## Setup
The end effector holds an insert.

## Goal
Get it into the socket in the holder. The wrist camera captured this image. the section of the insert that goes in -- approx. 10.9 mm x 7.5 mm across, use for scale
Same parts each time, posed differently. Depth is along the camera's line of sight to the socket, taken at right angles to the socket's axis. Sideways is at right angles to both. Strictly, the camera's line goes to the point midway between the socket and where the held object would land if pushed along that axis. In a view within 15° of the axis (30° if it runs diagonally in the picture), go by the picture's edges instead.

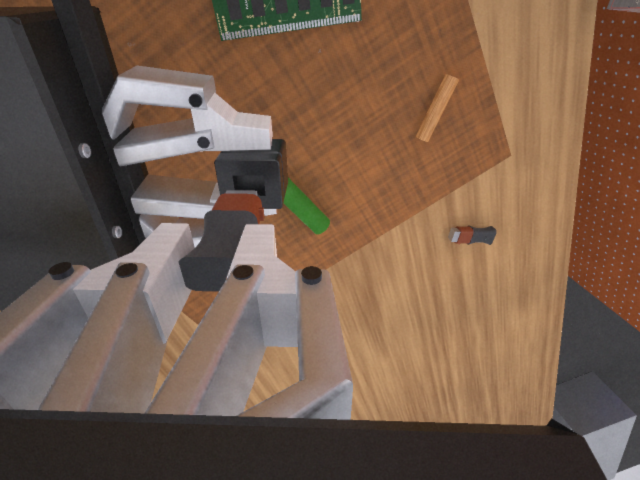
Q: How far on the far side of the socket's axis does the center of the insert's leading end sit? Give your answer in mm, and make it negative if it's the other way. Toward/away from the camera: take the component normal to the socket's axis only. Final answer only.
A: 0.0

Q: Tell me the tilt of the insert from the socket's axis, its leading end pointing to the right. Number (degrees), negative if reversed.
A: 0

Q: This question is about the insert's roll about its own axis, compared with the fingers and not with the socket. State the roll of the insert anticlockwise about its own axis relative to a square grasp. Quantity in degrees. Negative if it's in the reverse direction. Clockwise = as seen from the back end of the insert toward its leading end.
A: 0

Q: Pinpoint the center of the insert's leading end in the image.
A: [243, 199]

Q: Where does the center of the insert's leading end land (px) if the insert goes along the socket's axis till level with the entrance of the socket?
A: [249, 185]

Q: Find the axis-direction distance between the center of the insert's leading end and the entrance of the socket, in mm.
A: 10.9 mm

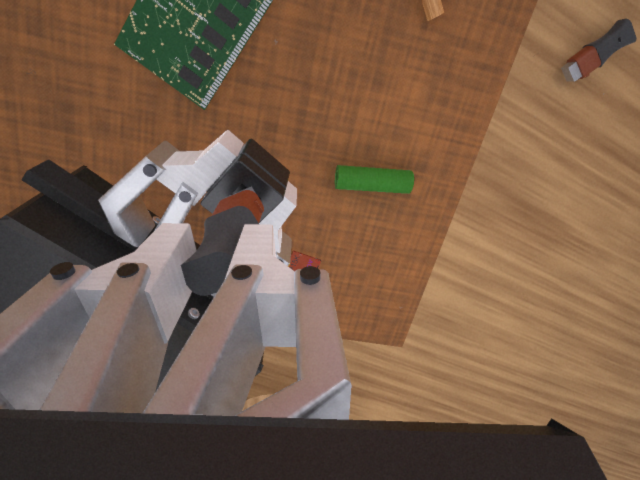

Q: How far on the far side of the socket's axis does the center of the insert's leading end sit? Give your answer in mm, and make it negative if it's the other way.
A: -1.3

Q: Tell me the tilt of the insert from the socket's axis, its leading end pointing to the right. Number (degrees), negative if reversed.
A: 0

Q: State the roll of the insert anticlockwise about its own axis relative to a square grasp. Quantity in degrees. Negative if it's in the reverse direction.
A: 24

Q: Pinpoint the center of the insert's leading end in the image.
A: [244, 199]

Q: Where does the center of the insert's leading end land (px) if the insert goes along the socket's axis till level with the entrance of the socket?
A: [244, 199]

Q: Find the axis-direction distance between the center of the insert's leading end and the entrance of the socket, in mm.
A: 0.2 mm

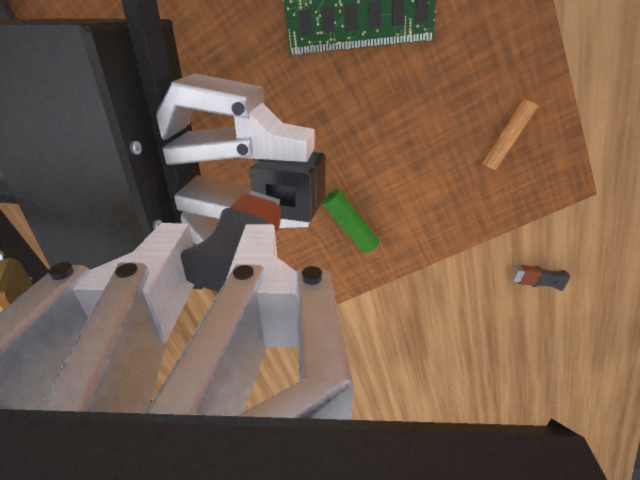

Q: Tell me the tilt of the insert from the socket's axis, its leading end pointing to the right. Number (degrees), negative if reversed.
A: -1

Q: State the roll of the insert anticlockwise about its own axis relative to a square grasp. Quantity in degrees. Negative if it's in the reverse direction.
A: -12

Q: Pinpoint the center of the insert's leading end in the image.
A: [264, 203]

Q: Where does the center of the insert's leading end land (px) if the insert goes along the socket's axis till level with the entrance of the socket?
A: [275, 191]

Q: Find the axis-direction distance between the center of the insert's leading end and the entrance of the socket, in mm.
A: 10.8 mm

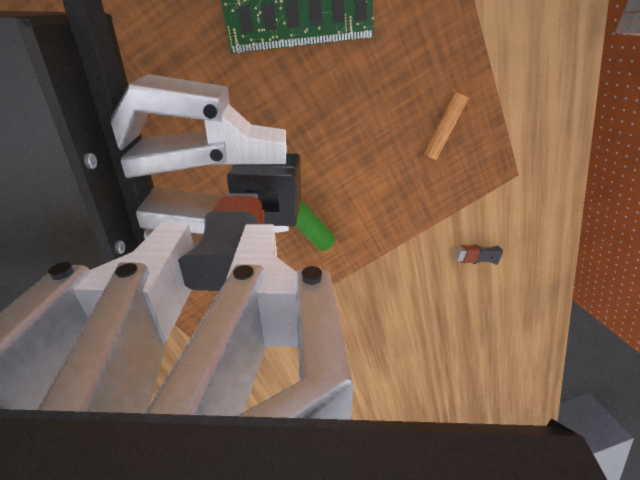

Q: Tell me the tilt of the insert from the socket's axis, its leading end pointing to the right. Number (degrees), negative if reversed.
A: 0

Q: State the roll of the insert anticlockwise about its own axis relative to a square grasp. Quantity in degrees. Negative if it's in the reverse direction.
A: 0

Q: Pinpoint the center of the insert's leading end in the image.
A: [243, 202]

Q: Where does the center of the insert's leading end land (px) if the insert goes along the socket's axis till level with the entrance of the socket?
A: [244, 200]

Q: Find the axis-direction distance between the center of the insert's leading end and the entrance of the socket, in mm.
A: 1.5 mm

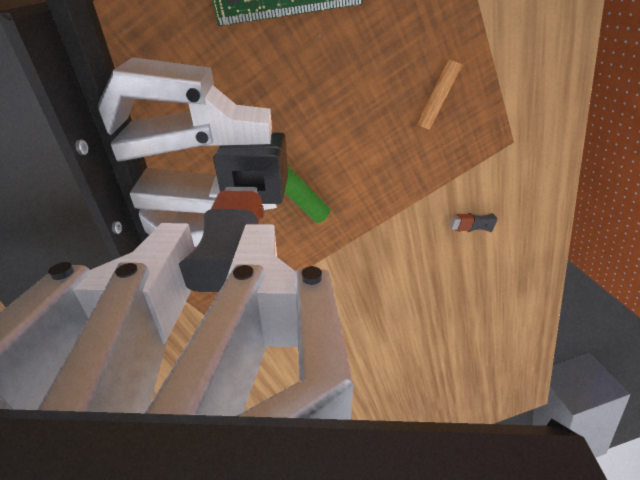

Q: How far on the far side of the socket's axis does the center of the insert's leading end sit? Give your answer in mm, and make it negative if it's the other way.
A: 0.0

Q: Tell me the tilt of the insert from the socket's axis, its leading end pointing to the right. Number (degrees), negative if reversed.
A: 0

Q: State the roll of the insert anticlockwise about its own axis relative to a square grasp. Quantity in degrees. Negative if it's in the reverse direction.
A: 0

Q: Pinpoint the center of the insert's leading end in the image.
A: [243, 195]

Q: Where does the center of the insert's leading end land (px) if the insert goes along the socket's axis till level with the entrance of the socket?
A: [248, 180]

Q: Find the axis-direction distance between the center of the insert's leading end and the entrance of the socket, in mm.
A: 11.0 mm

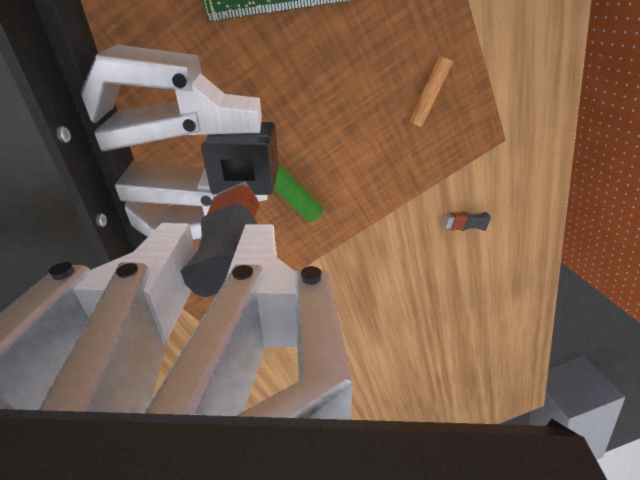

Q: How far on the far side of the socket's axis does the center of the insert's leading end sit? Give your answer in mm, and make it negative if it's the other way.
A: 3.4

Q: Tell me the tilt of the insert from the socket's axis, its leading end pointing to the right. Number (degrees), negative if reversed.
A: -2

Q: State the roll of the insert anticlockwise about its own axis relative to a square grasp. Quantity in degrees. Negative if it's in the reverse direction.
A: 24

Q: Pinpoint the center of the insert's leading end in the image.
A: [238, 194]

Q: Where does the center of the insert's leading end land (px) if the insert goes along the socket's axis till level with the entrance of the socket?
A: [243, 181]

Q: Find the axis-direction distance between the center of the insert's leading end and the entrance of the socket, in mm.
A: 10.0 mm
